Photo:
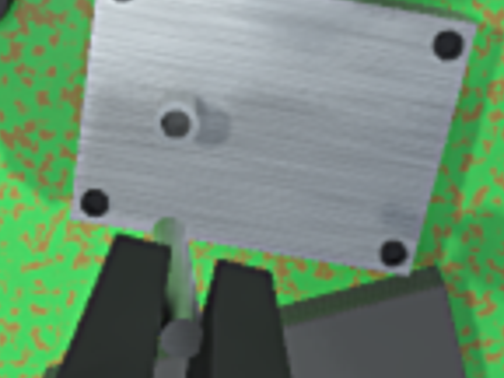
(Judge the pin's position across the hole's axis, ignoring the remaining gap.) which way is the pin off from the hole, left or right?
right

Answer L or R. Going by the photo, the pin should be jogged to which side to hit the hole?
L

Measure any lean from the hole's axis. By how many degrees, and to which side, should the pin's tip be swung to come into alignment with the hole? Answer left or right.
6 degrees, right

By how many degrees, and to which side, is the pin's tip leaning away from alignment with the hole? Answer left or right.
6 degrees, left
